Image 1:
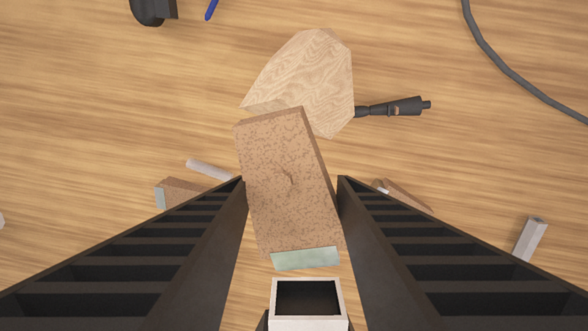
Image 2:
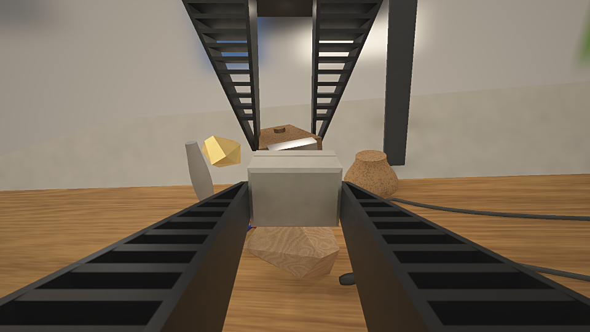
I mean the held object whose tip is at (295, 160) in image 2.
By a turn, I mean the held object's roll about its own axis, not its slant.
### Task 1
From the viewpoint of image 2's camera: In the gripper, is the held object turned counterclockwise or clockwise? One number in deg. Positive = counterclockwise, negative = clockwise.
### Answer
7
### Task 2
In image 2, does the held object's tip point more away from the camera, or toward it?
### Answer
Toward
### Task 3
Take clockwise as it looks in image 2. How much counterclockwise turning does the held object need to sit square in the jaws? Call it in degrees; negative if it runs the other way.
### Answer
-7
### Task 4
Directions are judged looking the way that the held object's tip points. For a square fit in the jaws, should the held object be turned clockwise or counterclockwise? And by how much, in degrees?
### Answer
Counterclockwise, 7°
